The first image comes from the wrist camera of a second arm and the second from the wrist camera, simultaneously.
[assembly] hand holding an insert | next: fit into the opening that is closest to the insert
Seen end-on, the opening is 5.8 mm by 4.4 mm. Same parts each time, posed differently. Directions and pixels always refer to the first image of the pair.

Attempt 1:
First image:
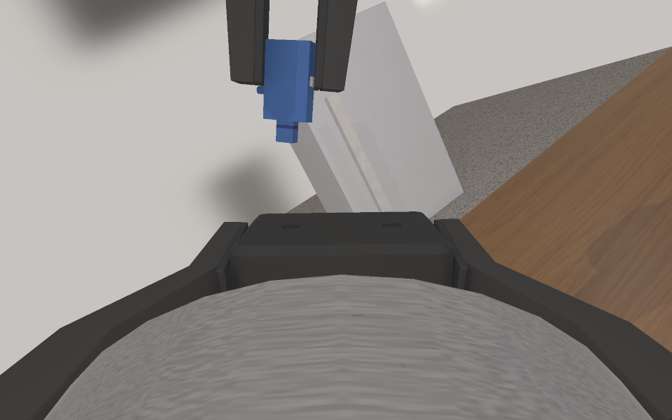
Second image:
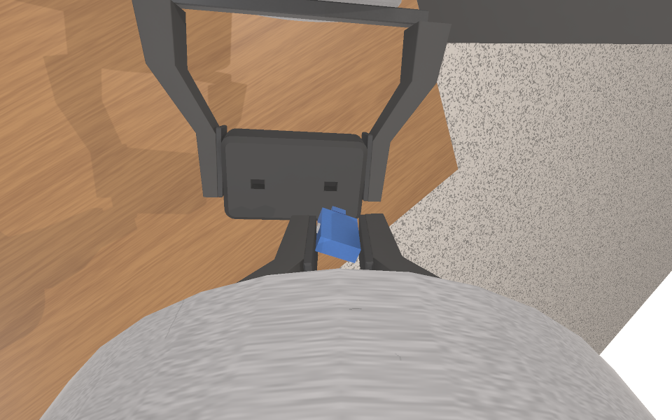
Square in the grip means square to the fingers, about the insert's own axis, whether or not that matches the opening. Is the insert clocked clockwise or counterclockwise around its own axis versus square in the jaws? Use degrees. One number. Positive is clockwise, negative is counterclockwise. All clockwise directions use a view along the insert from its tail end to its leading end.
21
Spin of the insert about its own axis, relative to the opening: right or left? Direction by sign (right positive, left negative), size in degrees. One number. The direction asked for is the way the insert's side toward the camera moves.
-16
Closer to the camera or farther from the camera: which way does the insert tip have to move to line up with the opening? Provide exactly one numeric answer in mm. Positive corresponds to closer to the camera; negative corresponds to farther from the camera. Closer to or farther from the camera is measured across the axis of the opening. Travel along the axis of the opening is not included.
0.0
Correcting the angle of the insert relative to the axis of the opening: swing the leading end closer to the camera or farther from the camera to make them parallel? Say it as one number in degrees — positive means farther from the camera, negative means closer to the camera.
-1
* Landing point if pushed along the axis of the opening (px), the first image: (290, 226)
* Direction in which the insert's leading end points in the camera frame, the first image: [-0.08, 0.96, 0.25]
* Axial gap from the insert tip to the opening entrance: 26.8 mm

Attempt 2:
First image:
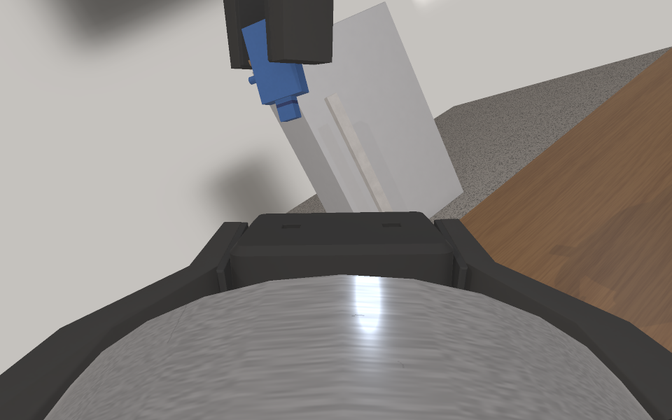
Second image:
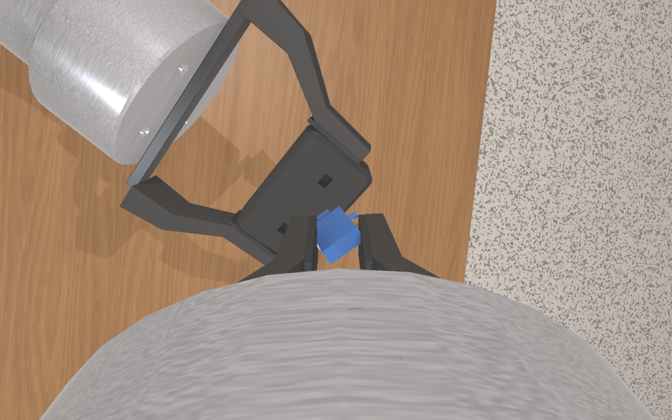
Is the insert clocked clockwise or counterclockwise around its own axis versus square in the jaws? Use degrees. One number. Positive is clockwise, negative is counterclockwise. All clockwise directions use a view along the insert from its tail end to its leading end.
-32
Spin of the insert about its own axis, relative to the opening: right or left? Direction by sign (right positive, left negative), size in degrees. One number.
-18
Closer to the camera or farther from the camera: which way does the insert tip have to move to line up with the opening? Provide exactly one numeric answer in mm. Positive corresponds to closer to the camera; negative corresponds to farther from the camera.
0.7
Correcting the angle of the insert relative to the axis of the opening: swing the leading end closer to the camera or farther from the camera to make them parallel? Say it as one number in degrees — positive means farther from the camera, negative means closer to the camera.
7
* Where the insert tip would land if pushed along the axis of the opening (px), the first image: (296, 225)
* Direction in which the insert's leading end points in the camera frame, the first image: [0.25, 0.96, 0.14]
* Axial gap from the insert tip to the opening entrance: 33.5 mm

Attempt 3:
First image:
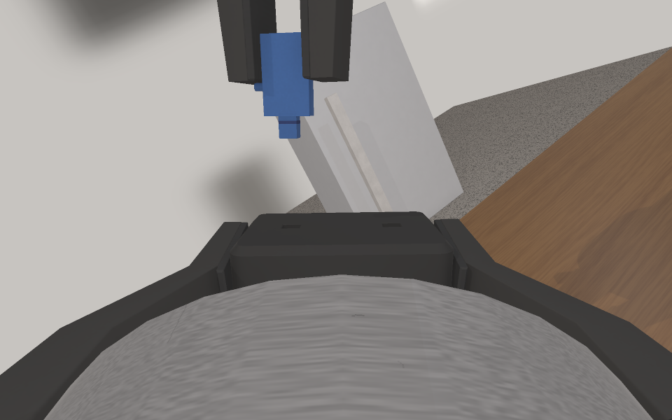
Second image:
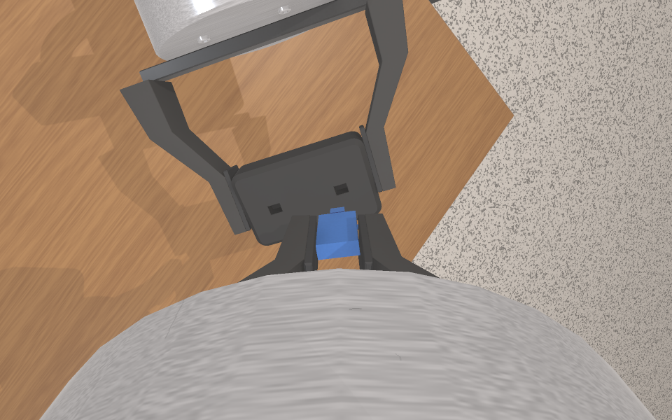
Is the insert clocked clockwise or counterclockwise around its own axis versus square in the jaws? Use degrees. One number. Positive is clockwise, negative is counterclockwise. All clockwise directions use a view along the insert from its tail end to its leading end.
-7
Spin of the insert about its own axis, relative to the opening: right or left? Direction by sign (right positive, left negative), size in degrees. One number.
-10
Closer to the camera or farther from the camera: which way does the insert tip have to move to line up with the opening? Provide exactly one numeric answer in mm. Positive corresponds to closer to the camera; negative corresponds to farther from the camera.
-2.4
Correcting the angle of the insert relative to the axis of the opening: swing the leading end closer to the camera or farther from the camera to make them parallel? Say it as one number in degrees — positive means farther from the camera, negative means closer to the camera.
0
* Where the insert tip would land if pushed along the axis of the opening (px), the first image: (294, 228)
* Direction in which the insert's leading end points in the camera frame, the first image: [0.00, 0.97, 0.25]
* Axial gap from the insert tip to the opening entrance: 28.1 mm

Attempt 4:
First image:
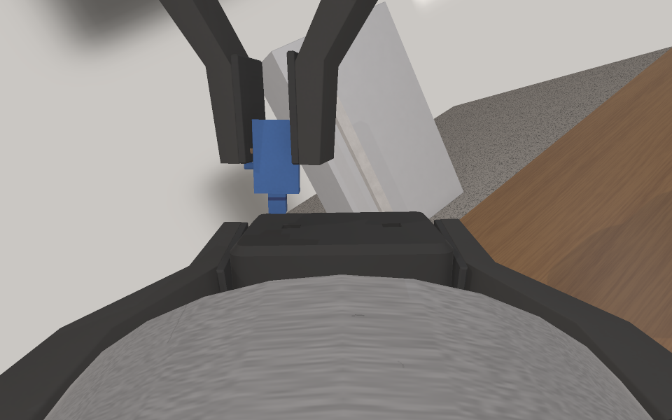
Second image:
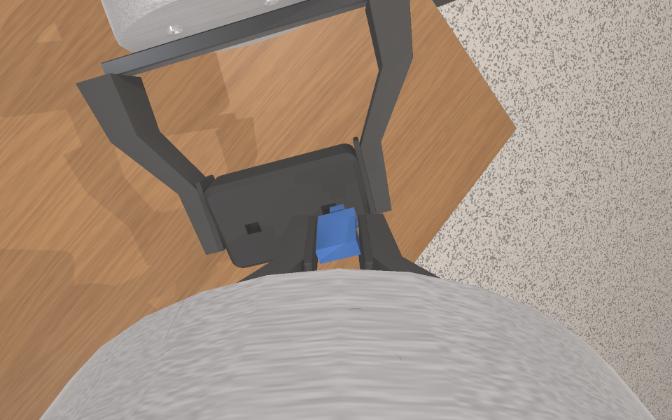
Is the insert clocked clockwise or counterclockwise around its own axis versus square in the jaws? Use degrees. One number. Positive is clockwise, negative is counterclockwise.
-15
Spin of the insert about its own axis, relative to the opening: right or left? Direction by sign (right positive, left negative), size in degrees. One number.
1
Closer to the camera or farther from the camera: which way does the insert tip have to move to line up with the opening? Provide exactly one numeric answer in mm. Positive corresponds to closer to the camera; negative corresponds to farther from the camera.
-0.7
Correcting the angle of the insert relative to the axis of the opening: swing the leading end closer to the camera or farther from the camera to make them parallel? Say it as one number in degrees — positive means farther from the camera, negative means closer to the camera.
3
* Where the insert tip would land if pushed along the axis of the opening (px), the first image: (278, 227)
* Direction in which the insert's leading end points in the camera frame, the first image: [-0.01, 0.98, 0.19]
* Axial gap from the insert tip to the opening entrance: 5.0 mm

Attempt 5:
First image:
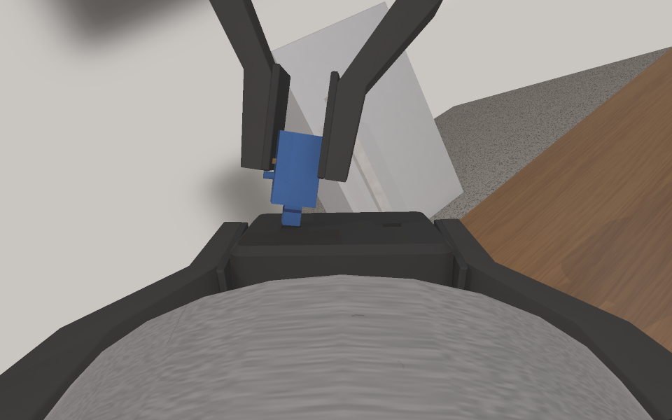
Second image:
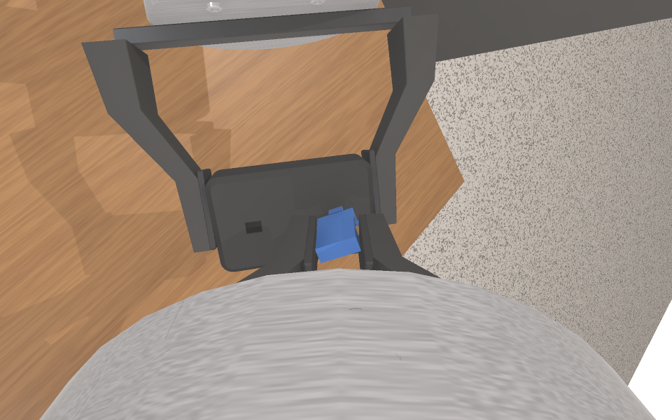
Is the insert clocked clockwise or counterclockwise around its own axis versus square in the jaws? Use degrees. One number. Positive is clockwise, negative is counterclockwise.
-18
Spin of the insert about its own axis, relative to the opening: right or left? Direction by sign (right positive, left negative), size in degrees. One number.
14
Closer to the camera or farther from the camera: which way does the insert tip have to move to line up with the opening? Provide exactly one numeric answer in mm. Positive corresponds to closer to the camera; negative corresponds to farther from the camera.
-1.9
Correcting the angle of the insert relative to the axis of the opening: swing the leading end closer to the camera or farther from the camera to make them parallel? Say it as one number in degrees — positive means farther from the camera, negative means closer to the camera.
4
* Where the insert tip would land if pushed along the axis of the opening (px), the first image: (290, 227)
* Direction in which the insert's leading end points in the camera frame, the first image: [-0.14, 0.98, 0.15]
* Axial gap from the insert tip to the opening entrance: 1.2 mm

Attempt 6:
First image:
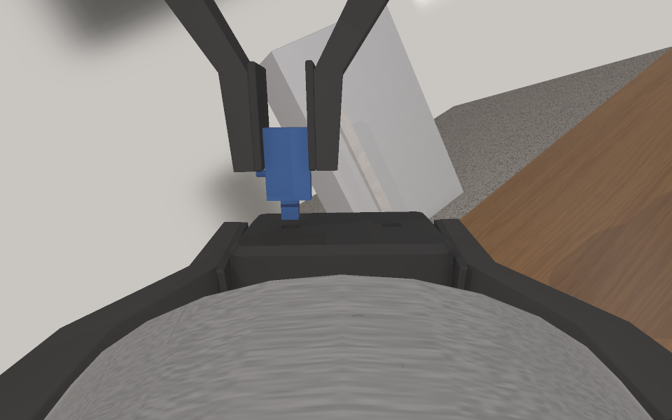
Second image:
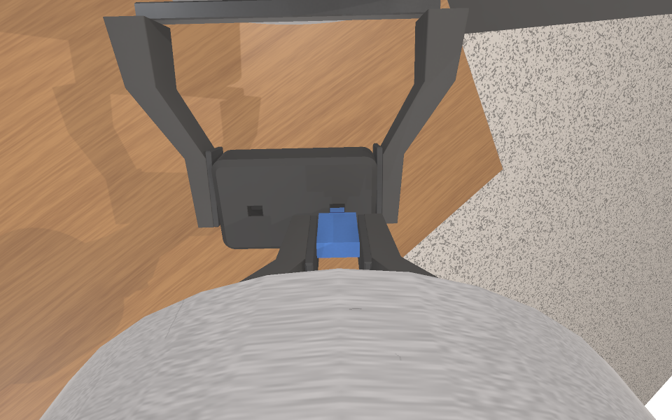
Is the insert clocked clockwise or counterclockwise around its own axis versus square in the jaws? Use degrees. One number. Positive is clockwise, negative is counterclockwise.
0
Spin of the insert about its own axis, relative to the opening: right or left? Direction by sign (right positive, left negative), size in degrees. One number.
0
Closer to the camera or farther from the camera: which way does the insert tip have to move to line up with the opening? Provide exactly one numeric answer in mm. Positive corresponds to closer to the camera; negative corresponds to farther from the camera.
0.0
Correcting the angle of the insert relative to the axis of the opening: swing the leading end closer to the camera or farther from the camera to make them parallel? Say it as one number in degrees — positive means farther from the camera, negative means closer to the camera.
0
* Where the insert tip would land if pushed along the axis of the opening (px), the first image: (291, 226)
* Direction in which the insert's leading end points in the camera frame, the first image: [0.02, 0.97, 0.25]
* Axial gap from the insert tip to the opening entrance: 2.7 mm
